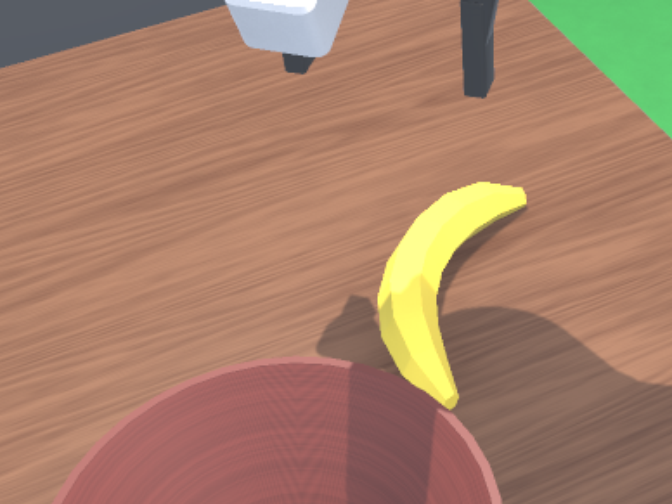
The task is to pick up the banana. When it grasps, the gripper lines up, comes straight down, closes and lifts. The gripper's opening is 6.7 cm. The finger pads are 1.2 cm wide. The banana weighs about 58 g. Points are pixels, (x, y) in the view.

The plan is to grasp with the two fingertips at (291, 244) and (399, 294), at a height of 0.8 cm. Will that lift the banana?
No
